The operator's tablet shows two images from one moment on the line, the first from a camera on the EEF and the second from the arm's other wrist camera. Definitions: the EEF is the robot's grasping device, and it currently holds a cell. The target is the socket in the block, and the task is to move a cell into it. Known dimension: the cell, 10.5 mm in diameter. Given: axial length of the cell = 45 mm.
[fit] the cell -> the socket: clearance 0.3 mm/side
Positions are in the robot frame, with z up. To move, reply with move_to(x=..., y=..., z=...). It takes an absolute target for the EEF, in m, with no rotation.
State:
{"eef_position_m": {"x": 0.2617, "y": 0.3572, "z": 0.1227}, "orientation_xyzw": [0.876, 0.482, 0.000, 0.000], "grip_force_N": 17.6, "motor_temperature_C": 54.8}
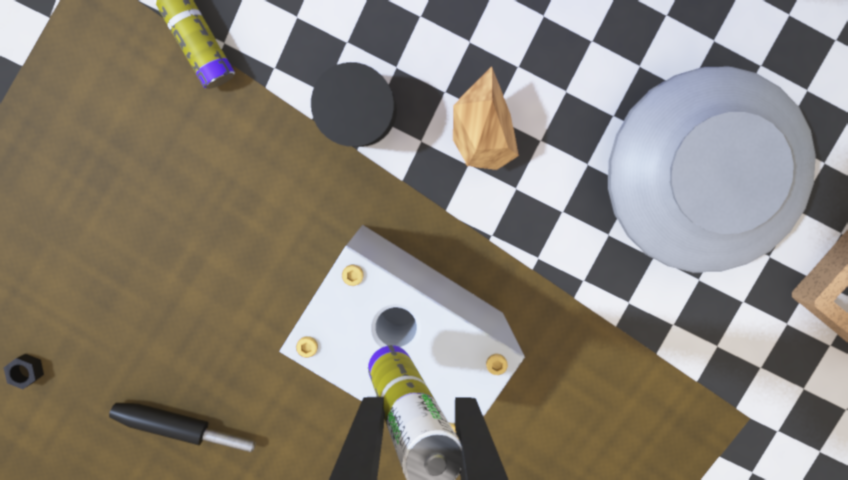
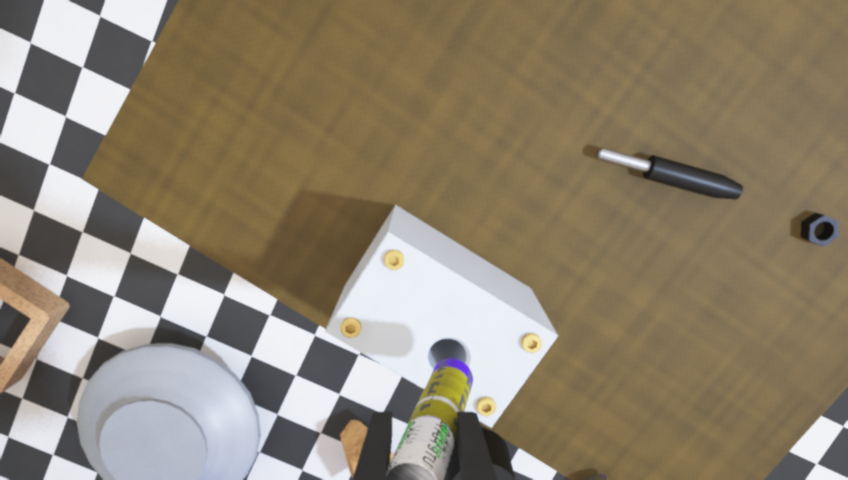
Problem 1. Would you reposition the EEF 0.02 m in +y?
move_to(x=0.2617, y=0.3772, z=0.1227)
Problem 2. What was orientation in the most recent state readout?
[0.876, 0.482, 0.000, 0.000]
